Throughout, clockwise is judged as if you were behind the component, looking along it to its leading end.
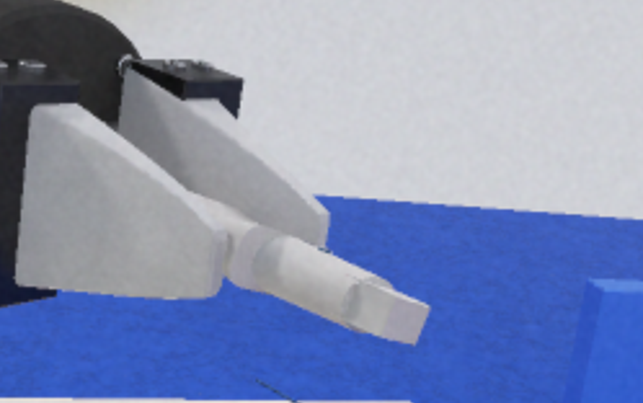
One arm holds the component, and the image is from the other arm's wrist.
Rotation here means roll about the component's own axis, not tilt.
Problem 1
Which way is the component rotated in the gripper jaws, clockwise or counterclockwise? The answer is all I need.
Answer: counterclockwise
